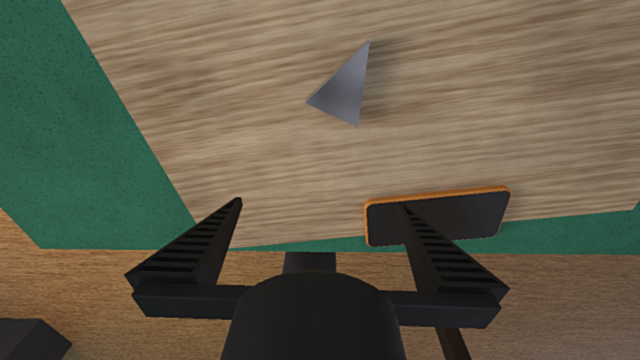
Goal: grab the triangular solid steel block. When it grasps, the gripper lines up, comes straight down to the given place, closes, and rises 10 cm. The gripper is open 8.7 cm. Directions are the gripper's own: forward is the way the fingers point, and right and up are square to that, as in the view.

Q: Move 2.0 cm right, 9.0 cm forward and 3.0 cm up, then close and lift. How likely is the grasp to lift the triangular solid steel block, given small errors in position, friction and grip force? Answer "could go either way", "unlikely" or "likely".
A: likely

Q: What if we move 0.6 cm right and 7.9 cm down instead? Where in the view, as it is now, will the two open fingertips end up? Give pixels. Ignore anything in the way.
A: [266, 283] and [383, 287]

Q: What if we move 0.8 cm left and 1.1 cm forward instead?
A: [234, 188] and [379, 193]

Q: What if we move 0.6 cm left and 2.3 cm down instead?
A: [237, 230] and [379, 235]

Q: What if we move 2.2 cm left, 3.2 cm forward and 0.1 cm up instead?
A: [222, 167] and [353, 172]
